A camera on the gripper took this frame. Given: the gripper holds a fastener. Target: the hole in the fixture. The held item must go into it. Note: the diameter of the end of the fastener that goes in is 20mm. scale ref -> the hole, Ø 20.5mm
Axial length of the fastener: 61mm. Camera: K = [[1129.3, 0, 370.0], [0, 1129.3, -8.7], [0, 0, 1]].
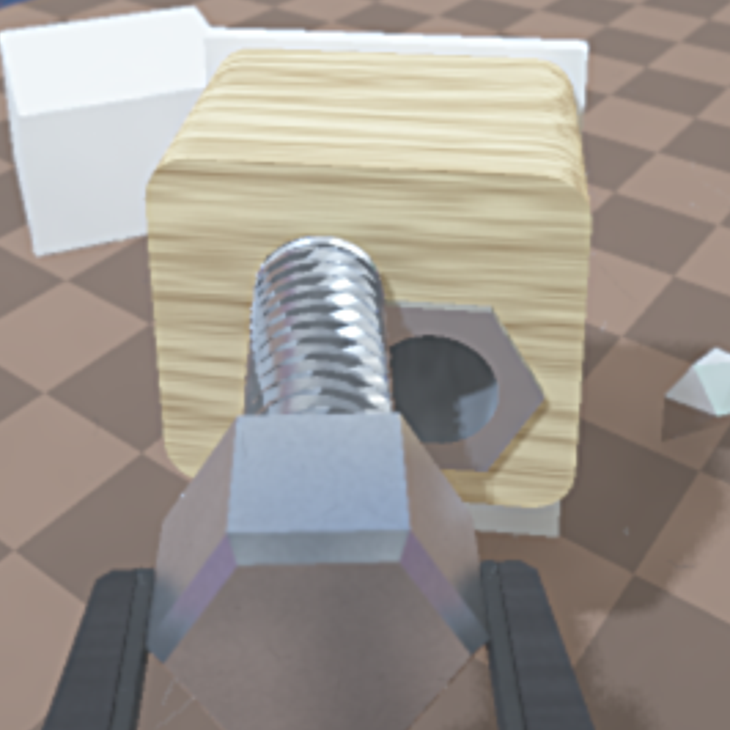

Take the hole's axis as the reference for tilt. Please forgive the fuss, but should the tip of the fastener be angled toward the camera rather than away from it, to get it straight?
No

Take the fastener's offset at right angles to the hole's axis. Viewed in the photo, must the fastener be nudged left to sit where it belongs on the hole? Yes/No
No

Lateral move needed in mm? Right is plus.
20.1 mm

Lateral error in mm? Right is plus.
-20.1 mm

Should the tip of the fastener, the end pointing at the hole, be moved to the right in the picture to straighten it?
Yes

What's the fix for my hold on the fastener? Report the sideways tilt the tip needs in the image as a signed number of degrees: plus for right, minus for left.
9°

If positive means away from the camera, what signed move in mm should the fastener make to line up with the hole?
+16.0 mm

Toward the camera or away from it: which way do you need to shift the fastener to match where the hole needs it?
Away
